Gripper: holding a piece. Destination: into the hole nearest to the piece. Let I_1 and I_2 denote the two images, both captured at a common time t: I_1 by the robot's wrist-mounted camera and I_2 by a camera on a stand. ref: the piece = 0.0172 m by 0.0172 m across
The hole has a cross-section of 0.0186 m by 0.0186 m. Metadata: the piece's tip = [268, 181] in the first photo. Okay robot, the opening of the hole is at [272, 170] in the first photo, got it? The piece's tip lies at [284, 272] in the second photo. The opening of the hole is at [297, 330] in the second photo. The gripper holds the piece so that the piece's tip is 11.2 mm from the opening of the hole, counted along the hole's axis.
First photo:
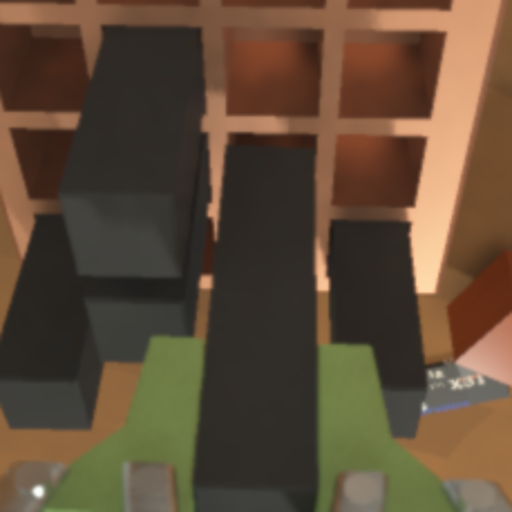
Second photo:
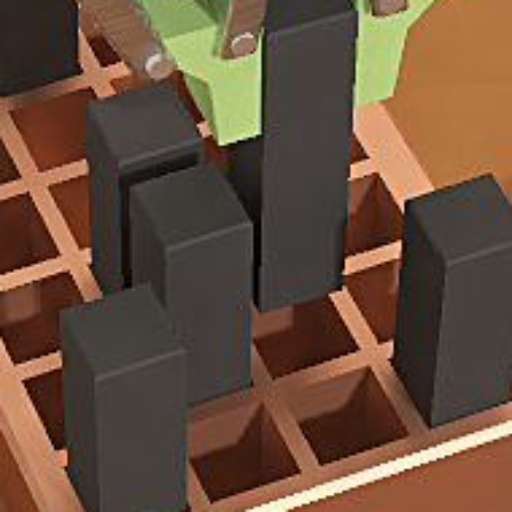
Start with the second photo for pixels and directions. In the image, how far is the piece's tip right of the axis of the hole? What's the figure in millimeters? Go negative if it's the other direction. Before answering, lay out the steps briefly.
Tip at [284, 272], hole at [297, 330]
Gap along the axis ≈ 11.2 mm
Pushed straight in, it lands at [283, 309]
Its miss has a component of 15.2 px left
Scale that way ≈ 5.15 px/mm
Offset = 15.2 / 5.15 = 3.0 mm
Answer: -3.0

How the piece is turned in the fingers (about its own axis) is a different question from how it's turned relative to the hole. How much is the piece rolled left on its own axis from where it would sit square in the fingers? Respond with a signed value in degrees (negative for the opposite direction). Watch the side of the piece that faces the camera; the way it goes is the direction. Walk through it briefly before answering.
Across its tip, its midline runs from [246, 283] to [322, 260]
Square in the fingers, that would run from [246, 283] to [322, 260]
So it's rolled about 0°
Answer: 0

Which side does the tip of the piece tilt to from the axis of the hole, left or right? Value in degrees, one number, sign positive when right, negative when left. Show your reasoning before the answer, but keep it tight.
Tip at [284, 272]
50 mm back along its center line: [290, 92]
If it were straight, that would be at [290, 93]
The difference has a component of 0.0 px right
At about 5.58 px/mm, that's 0.0 / 5.58 = 0.0 mm
Its tail end leans asin(0.0 / 50) = 0° that way
Answer: 0

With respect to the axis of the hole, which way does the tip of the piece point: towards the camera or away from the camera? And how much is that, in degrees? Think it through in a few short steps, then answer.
Tip at [284, 272]
50 mm back along its center line: [290, 92]
If it were straight, that would be at [290, 93]
The difference has a component of 0.1 px away from the camera
At about 4.07 px/mm, that's 0.1 / 4.07 = 0.0 mm
Its tail end leans asin(0.0 / 50) = 0° that way
Answer: 0°

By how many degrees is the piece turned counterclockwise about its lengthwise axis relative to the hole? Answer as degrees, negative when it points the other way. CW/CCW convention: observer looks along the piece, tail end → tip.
-2

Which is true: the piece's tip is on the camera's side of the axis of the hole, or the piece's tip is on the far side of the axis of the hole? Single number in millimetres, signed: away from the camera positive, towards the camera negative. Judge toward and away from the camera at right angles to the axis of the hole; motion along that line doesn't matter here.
5.2

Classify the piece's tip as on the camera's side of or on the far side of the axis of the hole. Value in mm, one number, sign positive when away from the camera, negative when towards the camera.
5.2
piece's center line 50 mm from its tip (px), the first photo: [260, 378]
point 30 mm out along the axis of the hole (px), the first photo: [268, 269]
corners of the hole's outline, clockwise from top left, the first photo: [226, 131], [318, 133], [313, 205], [229, 204]
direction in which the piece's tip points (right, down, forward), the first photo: [0.03, -0.79, 0.62]
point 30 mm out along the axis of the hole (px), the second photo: [301, 229]
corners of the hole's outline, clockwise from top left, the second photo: [234, 310], [321, 282], [361, 350], [272, 379]
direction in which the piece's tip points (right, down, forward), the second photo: [0.02, 0.62, 0.79]
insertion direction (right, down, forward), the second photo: [0.02, 0.62, 0.79]
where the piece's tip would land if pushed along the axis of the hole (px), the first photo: [270, 146]
